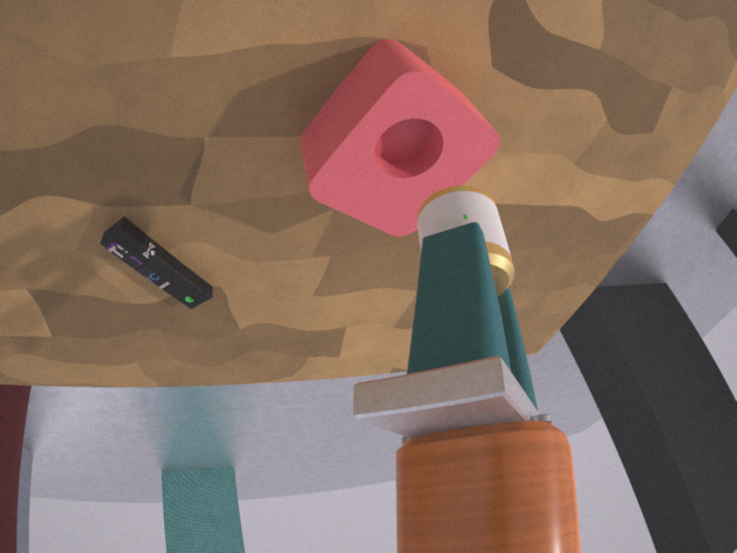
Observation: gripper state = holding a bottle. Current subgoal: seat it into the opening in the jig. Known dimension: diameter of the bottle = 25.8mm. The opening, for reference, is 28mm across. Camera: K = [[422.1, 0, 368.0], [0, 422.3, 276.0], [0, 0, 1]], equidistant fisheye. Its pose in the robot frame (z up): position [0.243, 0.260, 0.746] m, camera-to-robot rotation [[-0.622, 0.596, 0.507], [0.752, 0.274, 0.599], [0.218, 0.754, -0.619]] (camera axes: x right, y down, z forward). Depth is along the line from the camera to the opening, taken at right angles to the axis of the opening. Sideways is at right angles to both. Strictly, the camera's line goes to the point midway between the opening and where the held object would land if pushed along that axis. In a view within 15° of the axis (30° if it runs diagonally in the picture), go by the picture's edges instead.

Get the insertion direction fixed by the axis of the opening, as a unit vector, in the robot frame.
[0.00, 0.00, -1.00]
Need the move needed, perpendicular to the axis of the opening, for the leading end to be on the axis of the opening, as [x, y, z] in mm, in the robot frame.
[3.8, -1.3, 0.0]
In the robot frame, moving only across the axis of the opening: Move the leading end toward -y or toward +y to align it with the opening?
-y
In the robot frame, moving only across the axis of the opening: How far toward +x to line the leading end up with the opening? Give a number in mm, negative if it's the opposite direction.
4
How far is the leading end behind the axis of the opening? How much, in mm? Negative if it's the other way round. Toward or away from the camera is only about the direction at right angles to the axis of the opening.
0
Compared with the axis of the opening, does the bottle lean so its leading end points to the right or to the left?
right
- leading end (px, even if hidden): (455, 210)
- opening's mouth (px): (409, 149)
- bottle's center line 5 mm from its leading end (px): (458, 222)
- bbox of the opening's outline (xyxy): [374, 118, 443, 178]
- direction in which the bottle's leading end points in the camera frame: [-0.02, -0.81, 0.58]
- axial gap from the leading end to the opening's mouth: 40 mm
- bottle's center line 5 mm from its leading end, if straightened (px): (461, 221)
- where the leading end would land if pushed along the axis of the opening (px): (418, 144)
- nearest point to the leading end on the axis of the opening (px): (445, 217)
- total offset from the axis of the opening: 4 mm
